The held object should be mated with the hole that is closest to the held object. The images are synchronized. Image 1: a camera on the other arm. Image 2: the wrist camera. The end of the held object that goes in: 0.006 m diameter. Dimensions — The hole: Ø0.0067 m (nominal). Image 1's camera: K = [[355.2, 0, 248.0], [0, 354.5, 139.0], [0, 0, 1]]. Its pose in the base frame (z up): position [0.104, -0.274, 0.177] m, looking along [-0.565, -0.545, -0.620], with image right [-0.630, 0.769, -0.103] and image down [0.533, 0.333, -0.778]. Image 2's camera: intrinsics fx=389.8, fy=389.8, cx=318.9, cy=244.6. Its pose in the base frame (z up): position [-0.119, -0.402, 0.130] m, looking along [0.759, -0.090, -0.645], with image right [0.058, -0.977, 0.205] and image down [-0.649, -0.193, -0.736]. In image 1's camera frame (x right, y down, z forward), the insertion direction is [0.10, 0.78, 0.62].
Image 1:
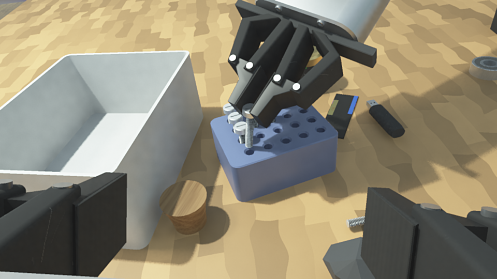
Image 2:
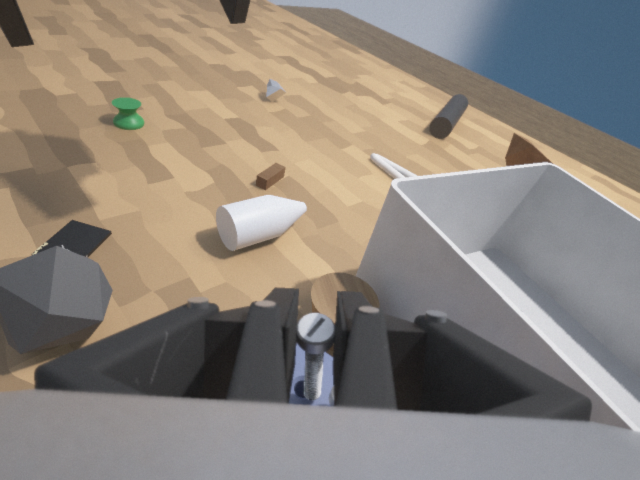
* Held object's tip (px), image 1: x=248, y=145
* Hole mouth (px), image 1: x=249, y=151
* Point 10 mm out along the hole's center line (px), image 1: x=248, y=141
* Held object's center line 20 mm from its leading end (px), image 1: x=249, y=126
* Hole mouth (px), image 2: x=303, y=387
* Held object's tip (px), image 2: x=312, y=393
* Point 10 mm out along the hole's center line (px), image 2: x=308, y=372
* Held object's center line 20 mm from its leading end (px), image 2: x=314, y=360
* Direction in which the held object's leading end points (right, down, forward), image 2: [-0.04, 0.75, 0.65]
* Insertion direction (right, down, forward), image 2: [-0.20, 0.74, 0.65]
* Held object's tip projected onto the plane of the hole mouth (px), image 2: x=310, y=396
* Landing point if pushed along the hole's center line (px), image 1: x=249, y=147

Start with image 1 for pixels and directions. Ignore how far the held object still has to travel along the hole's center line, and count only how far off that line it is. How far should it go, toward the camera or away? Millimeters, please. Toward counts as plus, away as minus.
+4 mm

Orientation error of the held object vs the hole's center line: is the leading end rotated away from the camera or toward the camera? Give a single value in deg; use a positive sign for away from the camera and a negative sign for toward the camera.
6

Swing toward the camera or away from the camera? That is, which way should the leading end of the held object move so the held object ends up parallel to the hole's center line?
Toward

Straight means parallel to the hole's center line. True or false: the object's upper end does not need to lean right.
true

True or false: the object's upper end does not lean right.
false
